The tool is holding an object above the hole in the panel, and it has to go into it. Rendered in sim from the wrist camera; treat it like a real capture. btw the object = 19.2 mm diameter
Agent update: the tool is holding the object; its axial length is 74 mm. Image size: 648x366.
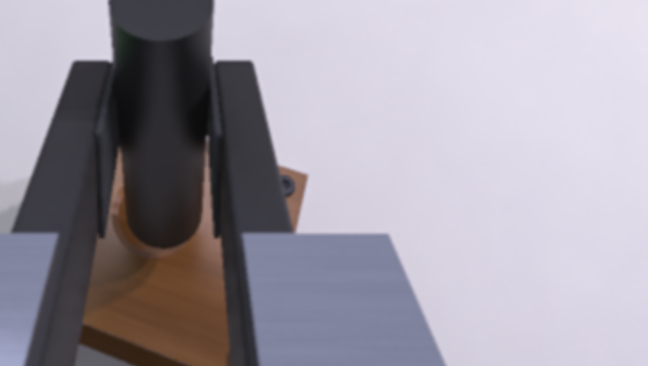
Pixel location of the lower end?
x=164, y=210

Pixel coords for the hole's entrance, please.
x=154, y=211

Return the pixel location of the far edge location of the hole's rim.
x=152, y=175

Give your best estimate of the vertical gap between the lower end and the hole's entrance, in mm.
10 mm

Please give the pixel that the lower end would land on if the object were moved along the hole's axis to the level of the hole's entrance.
x=164, y=224

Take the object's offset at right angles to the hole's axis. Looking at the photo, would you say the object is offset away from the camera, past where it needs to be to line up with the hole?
No

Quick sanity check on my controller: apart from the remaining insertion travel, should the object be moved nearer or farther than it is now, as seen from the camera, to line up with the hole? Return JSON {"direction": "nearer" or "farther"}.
{"direction": "farther"}

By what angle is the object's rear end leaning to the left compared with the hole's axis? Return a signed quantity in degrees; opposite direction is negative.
-1

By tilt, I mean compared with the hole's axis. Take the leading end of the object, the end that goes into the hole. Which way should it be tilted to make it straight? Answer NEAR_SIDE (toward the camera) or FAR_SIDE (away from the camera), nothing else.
FAR_SIDE
